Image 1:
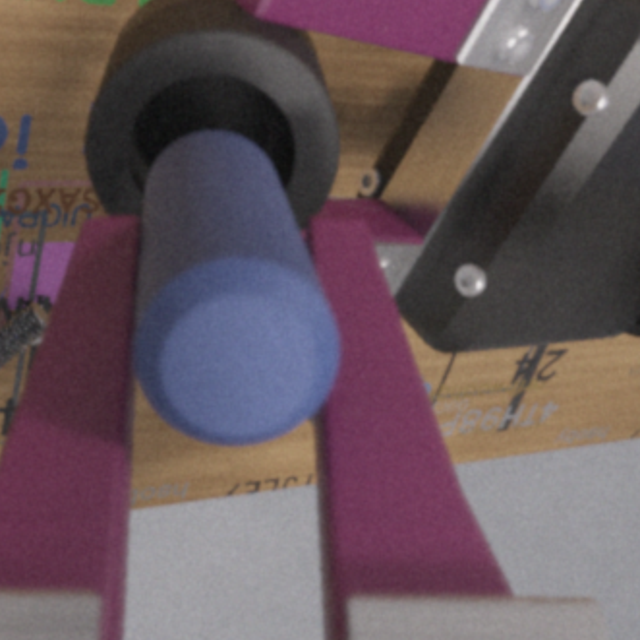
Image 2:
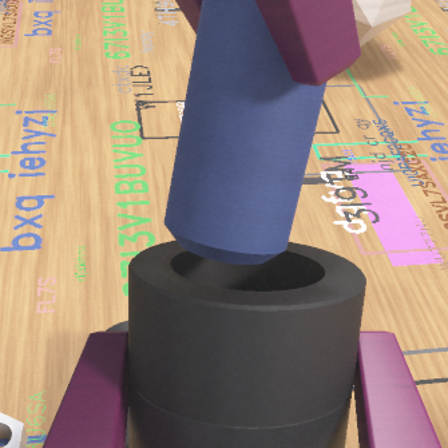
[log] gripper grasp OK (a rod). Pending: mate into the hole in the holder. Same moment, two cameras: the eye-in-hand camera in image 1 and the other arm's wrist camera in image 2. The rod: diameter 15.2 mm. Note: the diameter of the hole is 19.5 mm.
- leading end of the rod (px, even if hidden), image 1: [211, 191]
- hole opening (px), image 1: [211, 154]
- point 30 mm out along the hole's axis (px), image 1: [208, 285]
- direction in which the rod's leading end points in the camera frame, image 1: [-0.03, -0.29, 0.96]
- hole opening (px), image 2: [247, 265]
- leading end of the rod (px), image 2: [222, 249]
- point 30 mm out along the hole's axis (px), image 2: [264, 4]
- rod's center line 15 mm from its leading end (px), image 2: [248, 125]
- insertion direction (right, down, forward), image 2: [-0.06, 0.93, 0.36]
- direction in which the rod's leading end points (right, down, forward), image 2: [-0.21, 0.91, 0.35]
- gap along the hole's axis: 0.0024 m
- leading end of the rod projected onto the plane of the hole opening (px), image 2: [221, 267]
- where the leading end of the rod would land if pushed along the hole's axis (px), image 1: [211, 182]
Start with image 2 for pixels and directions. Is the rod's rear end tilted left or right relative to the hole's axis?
right
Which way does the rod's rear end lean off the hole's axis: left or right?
right
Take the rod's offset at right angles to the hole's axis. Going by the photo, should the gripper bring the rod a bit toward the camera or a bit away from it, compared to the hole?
A bit away from the camera, 1.4 mm.
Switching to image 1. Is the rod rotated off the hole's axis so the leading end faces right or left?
left
